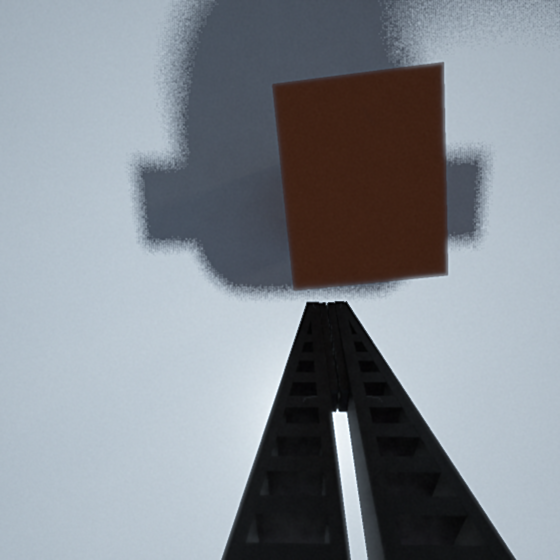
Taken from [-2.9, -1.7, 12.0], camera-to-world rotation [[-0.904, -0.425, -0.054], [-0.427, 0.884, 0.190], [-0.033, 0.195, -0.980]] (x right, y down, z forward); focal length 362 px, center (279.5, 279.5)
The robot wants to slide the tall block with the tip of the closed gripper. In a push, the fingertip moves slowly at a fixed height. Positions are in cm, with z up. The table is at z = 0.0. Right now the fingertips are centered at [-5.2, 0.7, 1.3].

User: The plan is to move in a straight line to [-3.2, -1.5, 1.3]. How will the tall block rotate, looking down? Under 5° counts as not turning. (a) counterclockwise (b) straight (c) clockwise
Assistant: c

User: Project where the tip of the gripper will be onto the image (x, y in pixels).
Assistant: [297, 217]

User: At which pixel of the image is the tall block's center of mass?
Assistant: [332, 194]

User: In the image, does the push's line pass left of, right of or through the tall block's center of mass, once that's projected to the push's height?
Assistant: Left of it
